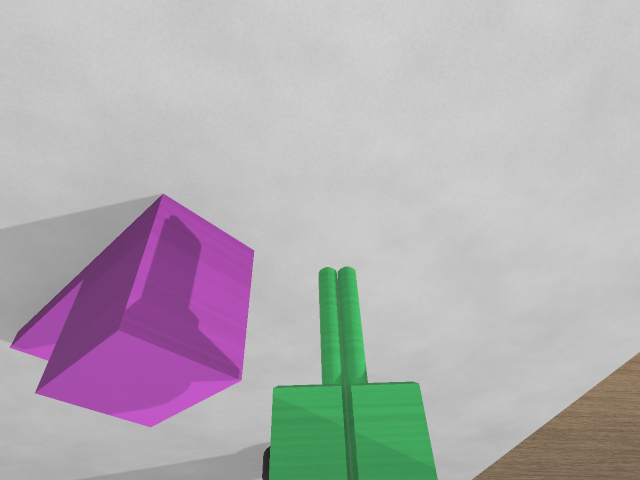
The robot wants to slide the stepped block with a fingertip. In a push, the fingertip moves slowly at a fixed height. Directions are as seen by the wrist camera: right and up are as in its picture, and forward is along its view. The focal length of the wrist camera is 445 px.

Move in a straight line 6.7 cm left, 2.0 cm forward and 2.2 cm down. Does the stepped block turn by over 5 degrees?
Yes

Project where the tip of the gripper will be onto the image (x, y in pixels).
[134, 338]

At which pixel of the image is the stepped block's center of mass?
[142, 316]
